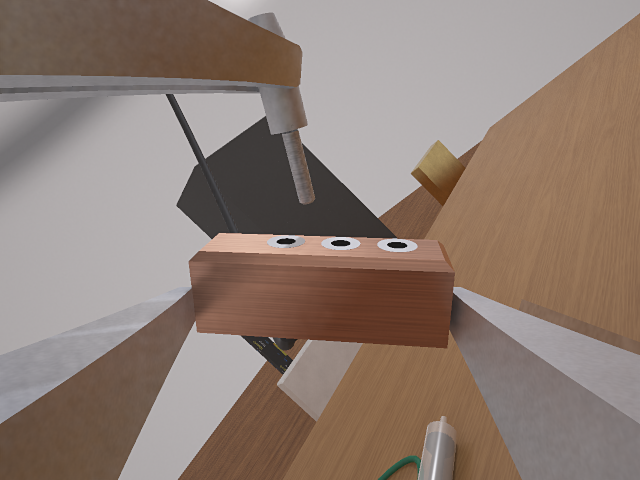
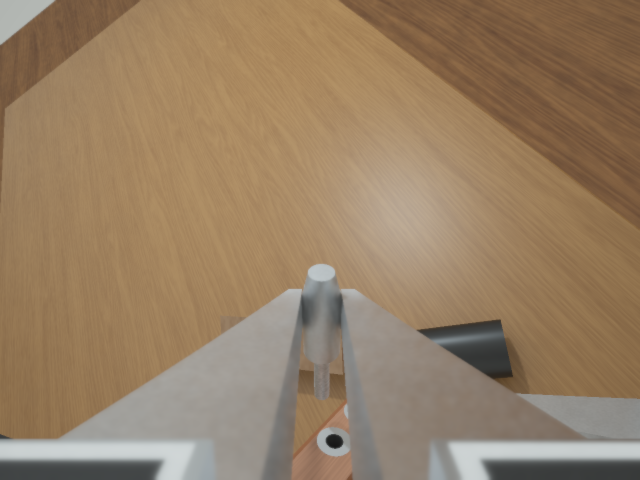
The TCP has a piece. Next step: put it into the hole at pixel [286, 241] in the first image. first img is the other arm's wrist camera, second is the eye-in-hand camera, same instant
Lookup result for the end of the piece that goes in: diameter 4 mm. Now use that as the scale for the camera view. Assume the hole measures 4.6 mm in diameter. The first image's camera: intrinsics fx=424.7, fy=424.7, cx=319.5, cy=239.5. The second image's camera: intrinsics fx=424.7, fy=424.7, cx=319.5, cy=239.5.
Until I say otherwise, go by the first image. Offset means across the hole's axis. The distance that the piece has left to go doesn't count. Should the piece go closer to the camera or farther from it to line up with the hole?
Closer

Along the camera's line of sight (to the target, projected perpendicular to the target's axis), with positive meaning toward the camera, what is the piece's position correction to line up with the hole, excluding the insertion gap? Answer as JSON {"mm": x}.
{"mm": 6.8}

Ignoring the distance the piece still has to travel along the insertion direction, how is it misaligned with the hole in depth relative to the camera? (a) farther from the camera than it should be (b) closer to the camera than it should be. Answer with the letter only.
a

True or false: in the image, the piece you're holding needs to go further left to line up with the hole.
True

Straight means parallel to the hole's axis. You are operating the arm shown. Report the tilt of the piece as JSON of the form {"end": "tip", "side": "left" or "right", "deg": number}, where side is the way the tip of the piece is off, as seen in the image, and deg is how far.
{"end": "tip", "side": "right", "deg": 12.7}

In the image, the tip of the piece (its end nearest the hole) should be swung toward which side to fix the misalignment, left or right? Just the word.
left

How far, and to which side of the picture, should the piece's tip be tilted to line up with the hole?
12.7° to the left
